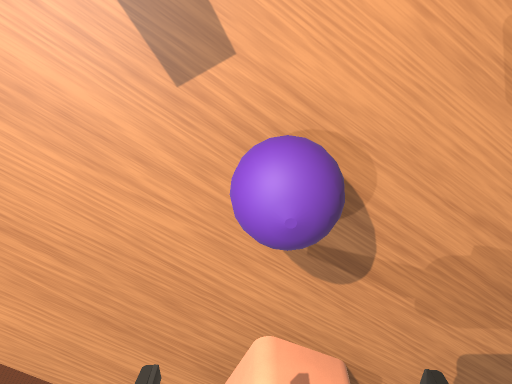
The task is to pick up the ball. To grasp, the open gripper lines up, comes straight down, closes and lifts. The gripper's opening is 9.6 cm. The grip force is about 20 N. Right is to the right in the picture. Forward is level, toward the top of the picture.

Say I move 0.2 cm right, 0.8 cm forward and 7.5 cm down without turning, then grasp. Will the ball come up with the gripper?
No

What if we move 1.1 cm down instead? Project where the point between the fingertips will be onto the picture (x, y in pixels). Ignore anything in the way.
[288, 346]

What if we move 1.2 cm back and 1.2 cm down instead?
[286, 363]
